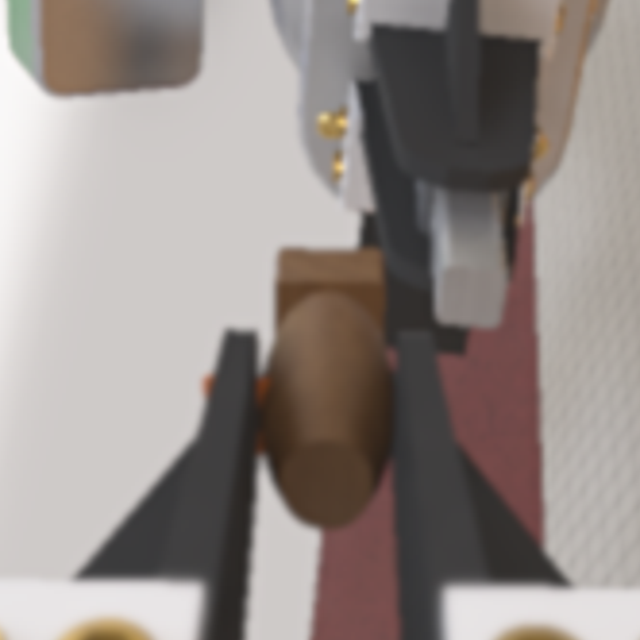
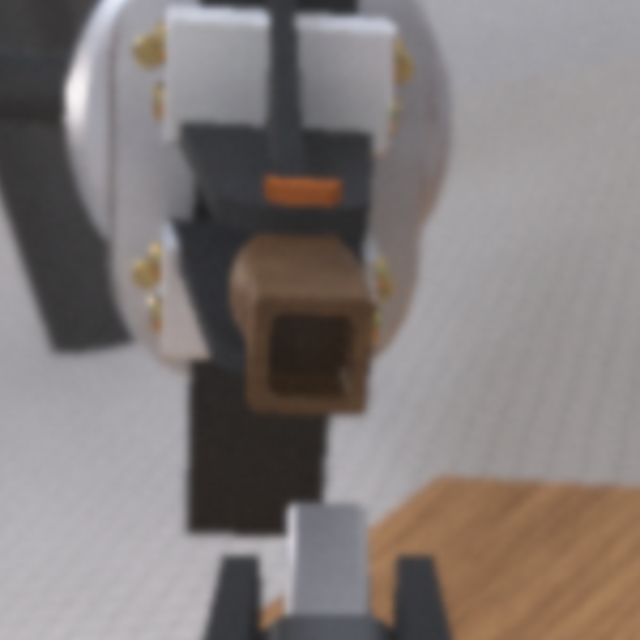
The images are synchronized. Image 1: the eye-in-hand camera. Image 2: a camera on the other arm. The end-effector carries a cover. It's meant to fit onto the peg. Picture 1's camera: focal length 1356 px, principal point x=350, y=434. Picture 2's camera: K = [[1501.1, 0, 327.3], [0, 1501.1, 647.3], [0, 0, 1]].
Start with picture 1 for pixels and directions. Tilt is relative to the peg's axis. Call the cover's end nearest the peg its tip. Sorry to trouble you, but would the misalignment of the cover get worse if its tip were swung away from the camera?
Yes

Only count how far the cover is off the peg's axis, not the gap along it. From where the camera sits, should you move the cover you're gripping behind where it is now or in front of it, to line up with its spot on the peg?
Behind

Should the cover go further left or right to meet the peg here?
right

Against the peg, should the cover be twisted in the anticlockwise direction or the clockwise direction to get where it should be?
clockwise

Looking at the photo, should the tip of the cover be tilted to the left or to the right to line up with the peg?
To the right.

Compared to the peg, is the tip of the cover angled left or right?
Left.
